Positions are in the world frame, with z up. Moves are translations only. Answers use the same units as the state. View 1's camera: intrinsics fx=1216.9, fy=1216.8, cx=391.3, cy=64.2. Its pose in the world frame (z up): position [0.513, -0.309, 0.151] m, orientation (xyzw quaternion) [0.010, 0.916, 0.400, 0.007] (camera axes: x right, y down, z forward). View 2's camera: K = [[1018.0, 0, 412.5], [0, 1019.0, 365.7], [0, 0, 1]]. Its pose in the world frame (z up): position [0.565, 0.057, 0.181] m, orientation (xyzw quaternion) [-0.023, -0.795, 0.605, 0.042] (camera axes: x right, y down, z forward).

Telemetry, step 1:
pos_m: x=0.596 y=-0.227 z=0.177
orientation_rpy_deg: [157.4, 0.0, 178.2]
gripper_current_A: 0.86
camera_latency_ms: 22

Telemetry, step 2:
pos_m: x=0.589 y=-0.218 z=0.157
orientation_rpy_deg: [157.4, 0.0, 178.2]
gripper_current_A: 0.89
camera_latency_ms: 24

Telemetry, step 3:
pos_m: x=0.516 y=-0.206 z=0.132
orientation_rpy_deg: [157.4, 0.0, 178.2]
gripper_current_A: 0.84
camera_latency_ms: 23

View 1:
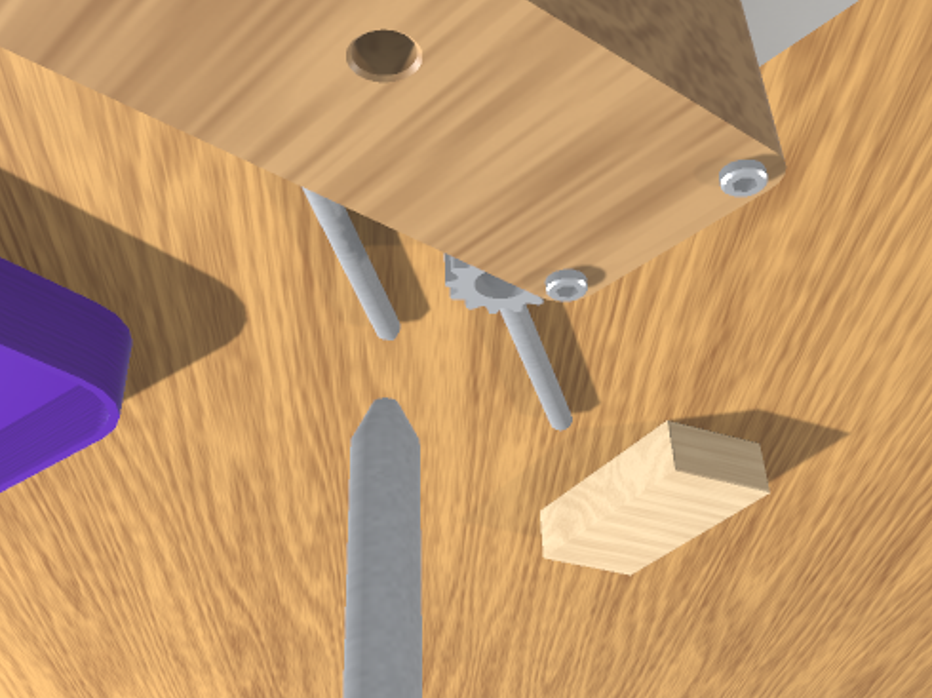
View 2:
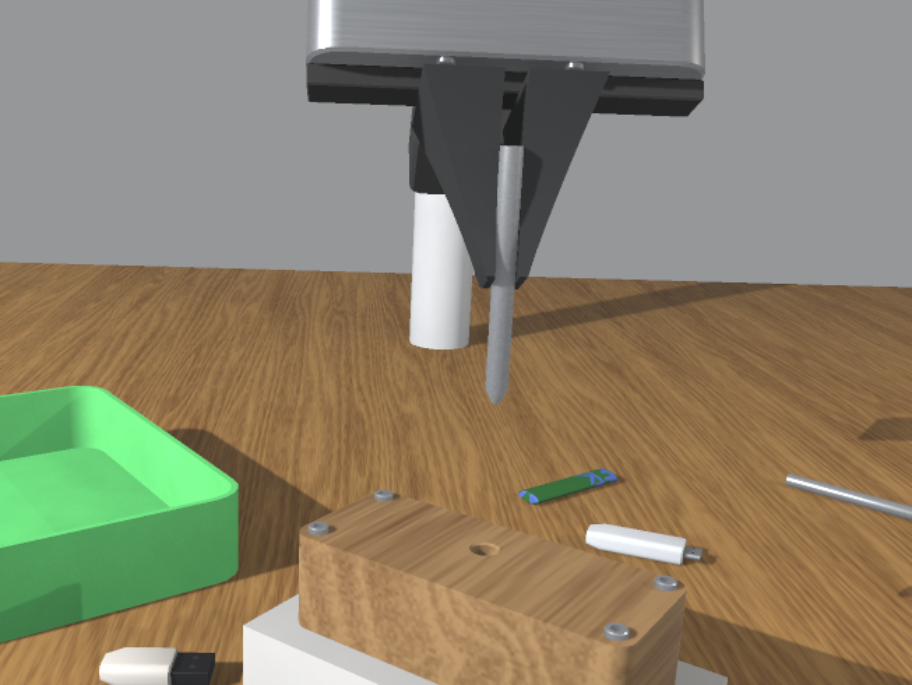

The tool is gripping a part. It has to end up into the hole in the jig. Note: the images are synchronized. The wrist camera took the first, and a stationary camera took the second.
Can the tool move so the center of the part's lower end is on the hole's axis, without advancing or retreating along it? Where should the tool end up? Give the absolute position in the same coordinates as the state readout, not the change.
x=0.517 y=-0.206 z=0.132
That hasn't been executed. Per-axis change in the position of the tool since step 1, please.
x=-0.080 y=0.021 z=-0.045
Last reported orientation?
[157.4, 0.0, 178.2]
